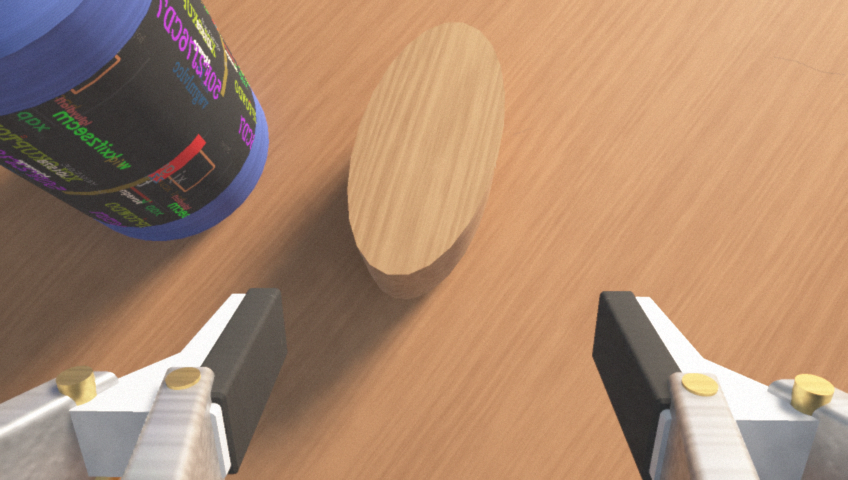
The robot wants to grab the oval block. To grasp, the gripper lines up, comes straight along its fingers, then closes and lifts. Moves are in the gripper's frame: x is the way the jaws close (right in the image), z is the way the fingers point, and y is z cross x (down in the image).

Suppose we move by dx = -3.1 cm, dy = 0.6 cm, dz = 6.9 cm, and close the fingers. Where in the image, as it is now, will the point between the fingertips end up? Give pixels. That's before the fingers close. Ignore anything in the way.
(335, 220)

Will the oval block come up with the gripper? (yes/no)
no

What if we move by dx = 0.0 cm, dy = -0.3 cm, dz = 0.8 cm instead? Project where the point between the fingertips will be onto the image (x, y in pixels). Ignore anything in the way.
(439, 288)

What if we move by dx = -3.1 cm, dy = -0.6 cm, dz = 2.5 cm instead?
(298, 238)

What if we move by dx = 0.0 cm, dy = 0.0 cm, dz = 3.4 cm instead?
(441, 249)

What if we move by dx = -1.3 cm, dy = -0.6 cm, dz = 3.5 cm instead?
(385, 224)

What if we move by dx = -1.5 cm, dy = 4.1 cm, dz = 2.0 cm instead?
(376, 422)

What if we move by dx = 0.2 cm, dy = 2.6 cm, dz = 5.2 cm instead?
(445, 304)

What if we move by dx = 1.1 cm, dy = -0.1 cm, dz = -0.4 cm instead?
(499, 332)
